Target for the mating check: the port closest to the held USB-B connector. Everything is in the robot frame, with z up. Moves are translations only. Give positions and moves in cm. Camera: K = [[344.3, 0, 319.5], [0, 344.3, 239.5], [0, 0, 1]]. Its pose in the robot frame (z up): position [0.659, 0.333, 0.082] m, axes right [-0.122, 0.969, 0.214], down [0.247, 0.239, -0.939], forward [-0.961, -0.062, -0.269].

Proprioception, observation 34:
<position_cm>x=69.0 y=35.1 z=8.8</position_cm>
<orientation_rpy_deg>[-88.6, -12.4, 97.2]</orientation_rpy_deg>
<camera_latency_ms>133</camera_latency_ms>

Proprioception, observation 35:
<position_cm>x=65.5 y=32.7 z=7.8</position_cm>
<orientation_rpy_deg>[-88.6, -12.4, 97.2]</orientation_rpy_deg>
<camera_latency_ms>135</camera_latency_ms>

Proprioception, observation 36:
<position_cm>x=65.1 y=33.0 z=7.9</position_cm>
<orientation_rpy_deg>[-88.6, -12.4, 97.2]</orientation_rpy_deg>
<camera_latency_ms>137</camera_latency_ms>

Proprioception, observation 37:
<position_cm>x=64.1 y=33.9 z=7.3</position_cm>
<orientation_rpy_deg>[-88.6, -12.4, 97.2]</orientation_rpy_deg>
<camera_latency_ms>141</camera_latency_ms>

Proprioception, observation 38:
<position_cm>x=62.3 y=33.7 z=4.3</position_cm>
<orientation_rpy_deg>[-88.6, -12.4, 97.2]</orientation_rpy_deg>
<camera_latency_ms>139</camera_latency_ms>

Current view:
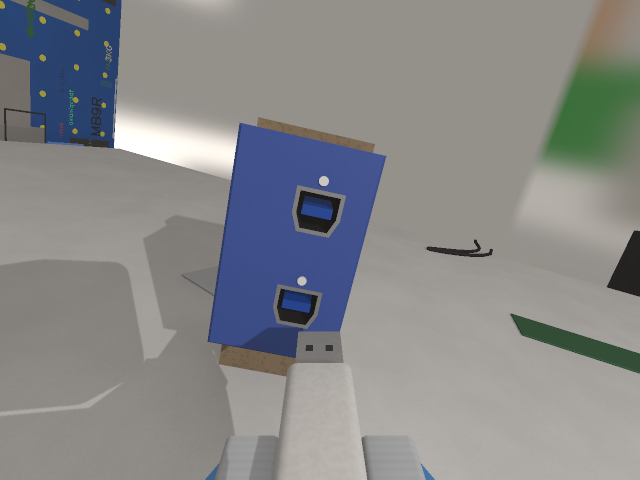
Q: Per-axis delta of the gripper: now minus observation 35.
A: x=-3.2 y=1.0 z=-3.5
